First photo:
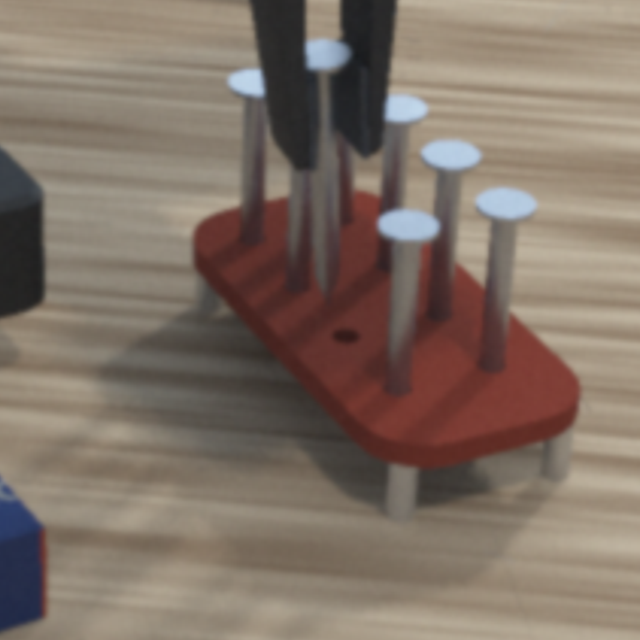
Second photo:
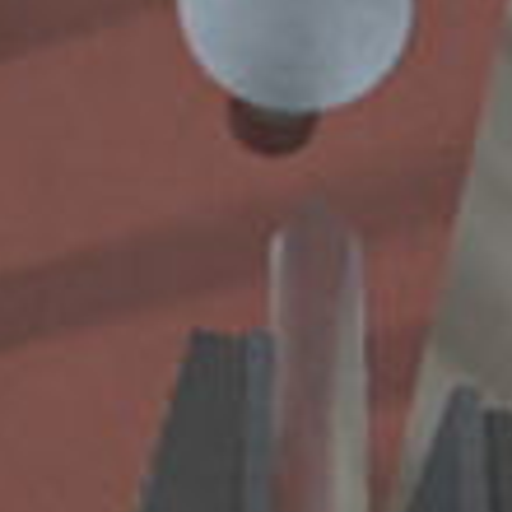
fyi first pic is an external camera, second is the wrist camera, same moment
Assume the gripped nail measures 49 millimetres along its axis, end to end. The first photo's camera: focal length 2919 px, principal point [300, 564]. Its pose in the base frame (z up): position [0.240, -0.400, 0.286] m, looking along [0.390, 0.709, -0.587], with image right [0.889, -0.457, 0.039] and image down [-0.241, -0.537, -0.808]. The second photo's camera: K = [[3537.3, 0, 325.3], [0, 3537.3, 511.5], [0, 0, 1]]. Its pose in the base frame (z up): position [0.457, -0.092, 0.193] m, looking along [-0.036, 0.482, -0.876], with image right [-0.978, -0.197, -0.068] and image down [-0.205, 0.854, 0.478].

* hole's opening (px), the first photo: [346, 336]
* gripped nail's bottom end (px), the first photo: [328, 305]
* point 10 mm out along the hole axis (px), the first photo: [349, 286]
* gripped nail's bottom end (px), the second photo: [317, 197]
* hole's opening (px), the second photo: [272, 114]
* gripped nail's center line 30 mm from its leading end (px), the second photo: [315, 480]
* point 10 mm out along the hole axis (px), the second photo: [257, 188]
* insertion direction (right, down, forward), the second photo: [0.07, -0.48, 0.88]
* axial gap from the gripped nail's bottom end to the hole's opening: 6 mm
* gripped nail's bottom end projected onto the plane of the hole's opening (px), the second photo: [325, 150]
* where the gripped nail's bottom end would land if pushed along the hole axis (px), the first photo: [326, 336]

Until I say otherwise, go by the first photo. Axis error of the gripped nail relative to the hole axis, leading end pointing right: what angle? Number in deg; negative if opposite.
3.9

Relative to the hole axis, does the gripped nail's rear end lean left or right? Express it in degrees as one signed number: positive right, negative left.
-3.9

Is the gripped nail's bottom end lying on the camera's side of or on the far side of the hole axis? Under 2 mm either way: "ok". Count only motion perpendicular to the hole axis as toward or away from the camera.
ok

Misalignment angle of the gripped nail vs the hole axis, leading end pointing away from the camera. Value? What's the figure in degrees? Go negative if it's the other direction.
1.4

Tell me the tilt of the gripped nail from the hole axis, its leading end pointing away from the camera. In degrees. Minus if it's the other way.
1.4

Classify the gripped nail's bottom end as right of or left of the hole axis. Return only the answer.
left

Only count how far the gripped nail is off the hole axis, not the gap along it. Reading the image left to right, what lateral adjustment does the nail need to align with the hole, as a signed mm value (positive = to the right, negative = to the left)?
+3 mm

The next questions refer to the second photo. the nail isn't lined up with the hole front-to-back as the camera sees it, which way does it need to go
forward, toward the camera
